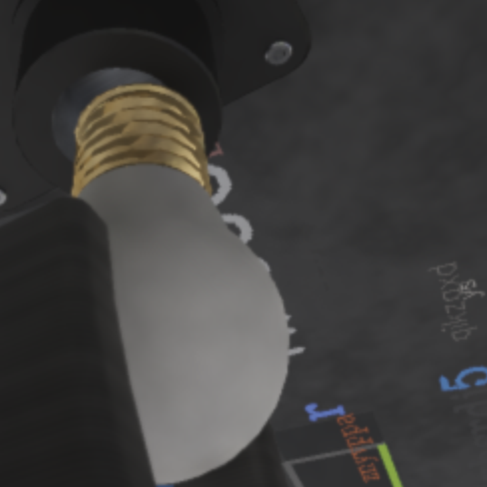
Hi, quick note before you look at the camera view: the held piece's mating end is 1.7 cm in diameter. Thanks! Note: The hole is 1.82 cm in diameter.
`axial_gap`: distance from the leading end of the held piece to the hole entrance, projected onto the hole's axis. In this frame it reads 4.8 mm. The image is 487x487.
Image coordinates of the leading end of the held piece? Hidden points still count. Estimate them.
(138, 133)
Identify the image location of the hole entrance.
(116, 125)
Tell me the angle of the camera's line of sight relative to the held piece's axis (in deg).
37°
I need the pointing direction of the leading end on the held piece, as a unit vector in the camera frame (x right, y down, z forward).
[0.04, -0.72, 0.69]
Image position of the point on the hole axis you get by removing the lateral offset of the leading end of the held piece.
(116, 146)
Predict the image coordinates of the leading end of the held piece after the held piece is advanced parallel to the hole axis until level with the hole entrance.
(137, 112)
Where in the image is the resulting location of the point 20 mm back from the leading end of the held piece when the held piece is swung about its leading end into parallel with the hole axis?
(142, 238)
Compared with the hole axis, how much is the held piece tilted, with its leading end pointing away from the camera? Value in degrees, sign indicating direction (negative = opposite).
0
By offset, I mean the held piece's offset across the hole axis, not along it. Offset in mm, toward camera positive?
2.0 mm
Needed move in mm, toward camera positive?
-2.0 mm
